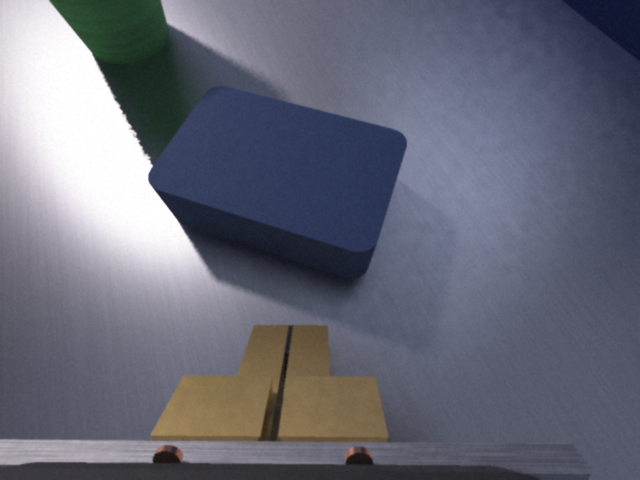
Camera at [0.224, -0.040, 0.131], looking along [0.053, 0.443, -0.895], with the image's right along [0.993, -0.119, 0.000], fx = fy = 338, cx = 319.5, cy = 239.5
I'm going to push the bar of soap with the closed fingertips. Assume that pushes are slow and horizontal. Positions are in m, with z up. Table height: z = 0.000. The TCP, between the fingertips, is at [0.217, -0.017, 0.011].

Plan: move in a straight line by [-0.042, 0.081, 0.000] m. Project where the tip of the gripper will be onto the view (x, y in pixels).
[181, 164]

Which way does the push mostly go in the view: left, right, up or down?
up

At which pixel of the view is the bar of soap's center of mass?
[284, 178]

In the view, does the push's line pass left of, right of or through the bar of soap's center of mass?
Left of it

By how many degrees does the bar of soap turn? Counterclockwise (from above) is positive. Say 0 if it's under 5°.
-25
